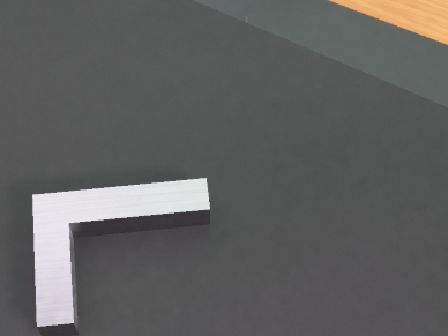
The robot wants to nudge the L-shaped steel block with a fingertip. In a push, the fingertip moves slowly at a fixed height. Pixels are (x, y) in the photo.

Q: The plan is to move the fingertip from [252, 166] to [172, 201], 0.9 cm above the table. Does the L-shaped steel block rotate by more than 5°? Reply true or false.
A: false
